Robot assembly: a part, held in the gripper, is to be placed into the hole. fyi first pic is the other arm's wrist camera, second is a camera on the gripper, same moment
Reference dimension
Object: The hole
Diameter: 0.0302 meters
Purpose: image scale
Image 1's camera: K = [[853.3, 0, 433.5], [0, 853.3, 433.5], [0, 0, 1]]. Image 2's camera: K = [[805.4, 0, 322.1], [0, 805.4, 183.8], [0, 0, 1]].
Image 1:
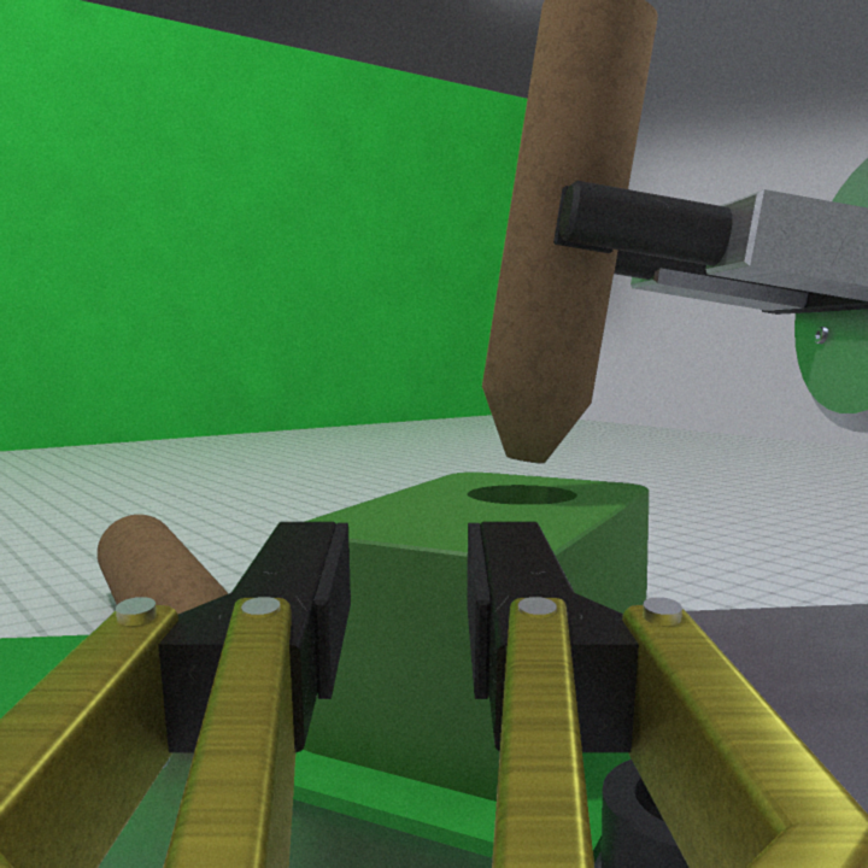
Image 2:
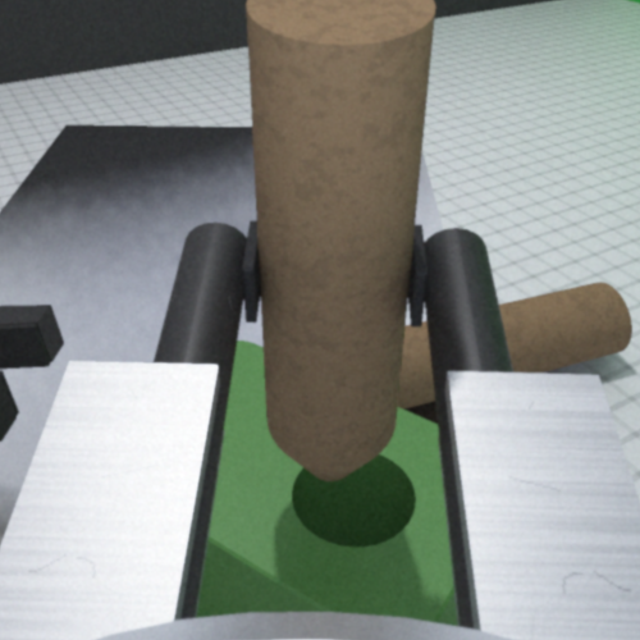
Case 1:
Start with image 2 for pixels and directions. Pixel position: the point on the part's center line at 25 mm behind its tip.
(332, 392)
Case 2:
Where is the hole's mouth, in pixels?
(353, 494)
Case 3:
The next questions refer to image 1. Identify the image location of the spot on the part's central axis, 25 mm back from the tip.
(540, 366)
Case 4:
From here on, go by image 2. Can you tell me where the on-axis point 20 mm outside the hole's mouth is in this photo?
(356, 432)
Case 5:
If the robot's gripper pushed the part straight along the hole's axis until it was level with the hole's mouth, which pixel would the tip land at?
(329, 493)
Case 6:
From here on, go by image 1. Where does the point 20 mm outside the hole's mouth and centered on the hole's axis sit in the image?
(522, 421)
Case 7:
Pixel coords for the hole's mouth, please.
(521, 494)
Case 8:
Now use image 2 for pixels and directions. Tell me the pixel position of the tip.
(330, 461)
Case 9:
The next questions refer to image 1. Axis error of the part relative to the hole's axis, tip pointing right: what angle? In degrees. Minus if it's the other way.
-9
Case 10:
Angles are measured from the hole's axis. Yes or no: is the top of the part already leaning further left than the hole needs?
no
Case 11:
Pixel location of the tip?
(525, 459)
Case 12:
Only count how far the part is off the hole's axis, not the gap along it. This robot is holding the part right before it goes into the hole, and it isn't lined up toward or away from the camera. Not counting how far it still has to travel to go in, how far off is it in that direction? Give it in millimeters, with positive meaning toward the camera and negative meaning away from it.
+5.7 mm
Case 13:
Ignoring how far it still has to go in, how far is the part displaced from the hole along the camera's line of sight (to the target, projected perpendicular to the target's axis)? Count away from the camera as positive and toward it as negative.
-5.7 mm
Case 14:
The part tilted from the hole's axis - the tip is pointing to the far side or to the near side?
Near side
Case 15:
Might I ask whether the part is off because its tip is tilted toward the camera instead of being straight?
Yes
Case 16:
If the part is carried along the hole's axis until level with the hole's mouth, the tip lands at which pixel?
(525, 498)
